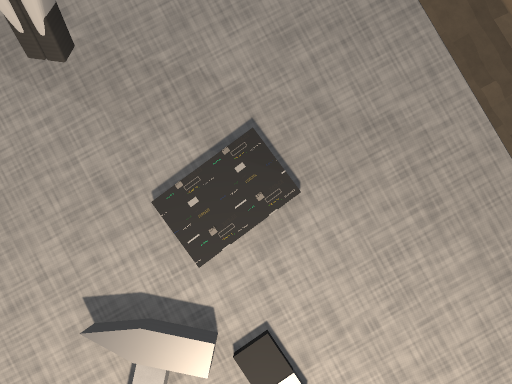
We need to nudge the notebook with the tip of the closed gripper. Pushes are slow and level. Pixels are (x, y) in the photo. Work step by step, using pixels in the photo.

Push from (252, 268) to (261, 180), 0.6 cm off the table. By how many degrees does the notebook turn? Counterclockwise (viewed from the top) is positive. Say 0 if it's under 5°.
Center of mass: (226, 197)
Looking along the push, its line passes 3.4 cm right of the center of mass.
Pushing on the right turns it counterclockwise.
Answer: 31
